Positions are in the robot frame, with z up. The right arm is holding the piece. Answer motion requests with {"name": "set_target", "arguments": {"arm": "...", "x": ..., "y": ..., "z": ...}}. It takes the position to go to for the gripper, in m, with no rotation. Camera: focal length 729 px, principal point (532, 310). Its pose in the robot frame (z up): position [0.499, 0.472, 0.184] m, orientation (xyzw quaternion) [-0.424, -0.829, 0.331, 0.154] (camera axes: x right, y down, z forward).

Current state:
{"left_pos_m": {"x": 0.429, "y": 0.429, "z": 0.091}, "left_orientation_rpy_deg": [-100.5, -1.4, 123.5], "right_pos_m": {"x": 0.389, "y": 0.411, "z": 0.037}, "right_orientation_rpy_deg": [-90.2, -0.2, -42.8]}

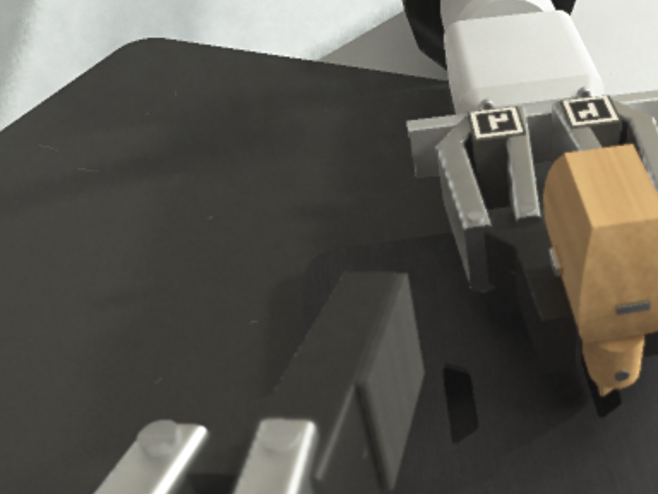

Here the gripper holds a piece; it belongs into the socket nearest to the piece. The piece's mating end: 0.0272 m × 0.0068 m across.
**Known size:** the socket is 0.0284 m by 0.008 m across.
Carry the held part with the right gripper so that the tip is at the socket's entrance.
{"name": "set_target", "arguments": {"arm": "right", "x": 0.389, "y": 0.411, "z": 0.033}}
